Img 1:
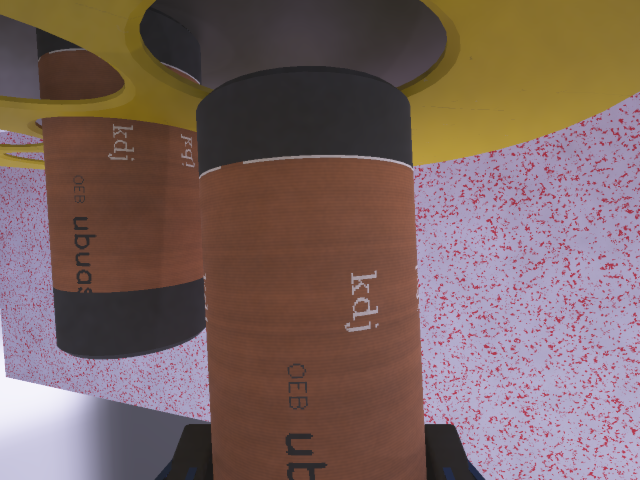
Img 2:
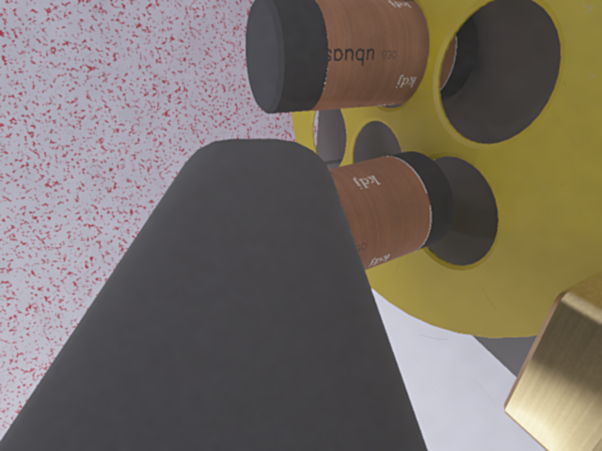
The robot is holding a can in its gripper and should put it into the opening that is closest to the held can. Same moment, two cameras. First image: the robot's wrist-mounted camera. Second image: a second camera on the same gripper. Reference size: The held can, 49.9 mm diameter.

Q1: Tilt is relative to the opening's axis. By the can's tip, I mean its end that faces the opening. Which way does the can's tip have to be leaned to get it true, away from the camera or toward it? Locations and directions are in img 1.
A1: Toward
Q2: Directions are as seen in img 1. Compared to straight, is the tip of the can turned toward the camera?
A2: No
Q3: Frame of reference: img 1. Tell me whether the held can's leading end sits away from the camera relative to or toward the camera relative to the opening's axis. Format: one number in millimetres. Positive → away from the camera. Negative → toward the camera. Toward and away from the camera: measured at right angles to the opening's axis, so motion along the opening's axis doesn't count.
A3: +18
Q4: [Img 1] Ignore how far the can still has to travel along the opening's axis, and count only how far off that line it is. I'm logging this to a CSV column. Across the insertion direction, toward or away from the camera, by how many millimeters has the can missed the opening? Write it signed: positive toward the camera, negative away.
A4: -18
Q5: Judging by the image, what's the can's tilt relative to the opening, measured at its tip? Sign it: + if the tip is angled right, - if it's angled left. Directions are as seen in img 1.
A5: -2.4°
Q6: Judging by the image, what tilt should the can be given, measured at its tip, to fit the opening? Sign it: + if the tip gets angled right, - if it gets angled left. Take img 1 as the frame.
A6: 2.4°
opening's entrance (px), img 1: [297, 71]
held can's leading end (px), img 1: [304, 112]
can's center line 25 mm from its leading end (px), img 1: [308, 215]
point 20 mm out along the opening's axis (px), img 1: [298, 178]
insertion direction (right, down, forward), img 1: [0.00, -1.00, -0.08]
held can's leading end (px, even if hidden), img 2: [416, 198]
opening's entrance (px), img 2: [446, 212]
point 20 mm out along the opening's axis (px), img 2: [413, 219]
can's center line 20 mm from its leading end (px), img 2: [386, 207]
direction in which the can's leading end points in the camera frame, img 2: [0.88, -0.25, 0.40]
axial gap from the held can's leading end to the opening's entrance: 2 mm
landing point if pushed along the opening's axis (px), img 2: [420, 197]
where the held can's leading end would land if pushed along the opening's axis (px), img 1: [304, 102]
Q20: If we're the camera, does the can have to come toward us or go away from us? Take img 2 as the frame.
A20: toward us
